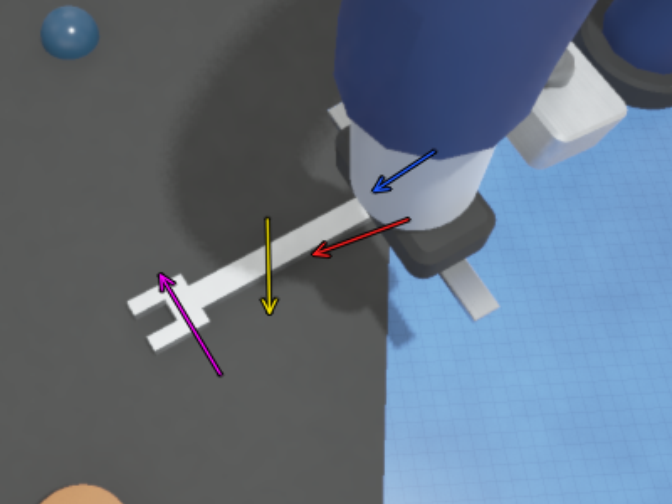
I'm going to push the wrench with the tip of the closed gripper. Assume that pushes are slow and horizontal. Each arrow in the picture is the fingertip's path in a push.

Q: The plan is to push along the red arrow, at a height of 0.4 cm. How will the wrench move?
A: It slides along with almost no turn.
